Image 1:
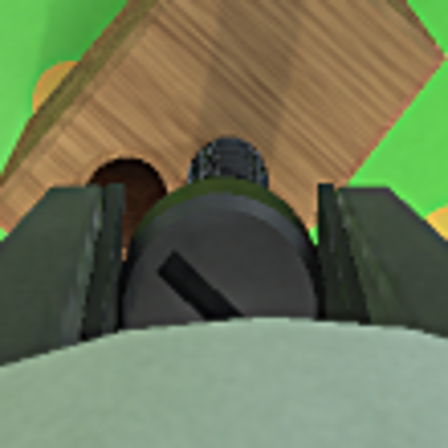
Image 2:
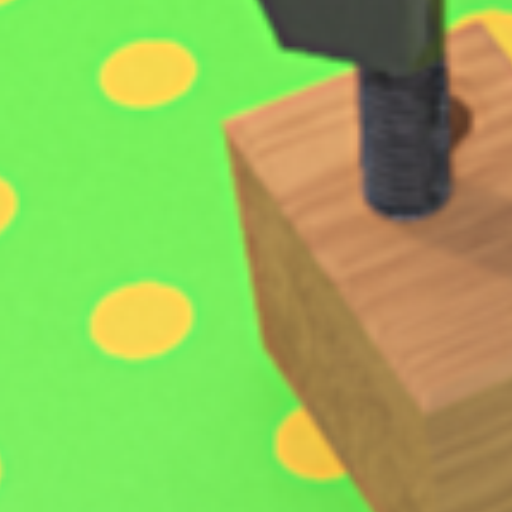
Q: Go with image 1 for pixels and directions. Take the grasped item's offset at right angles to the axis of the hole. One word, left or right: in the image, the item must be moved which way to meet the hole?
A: left
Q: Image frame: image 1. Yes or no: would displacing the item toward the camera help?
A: No
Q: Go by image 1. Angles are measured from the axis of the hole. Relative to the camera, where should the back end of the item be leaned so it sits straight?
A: Away from the camera
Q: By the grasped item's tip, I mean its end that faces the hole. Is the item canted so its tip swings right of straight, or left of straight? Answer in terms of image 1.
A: Right
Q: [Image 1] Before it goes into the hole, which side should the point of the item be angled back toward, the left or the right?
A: It should be angled back toward the left.
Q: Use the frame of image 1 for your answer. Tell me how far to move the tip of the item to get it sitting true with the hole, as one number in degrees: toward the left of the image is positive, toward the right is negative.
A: 2°
